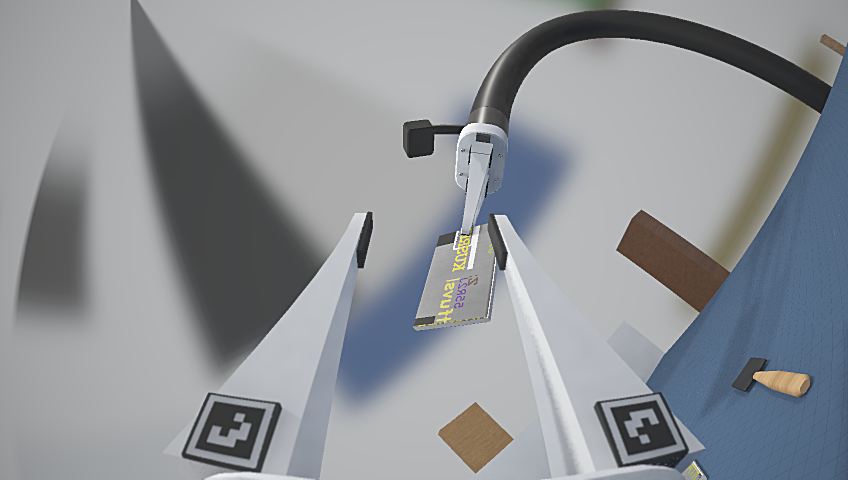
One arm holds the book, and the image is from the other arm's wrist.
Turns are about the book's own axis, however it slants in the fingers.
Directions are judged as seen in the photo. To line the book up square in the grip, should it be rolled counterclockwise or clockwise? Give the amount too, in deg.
Clockwise, 30°
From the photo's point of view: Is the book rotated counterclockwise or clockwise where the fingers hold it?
Counterclockwise
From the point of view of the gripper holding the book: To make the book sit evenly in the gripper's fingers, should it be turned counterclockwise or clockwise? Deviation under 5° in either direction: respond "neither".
Counterclockwise
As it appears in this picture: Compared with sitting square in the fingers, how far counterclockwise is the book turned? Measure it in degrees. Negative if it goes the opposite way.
30
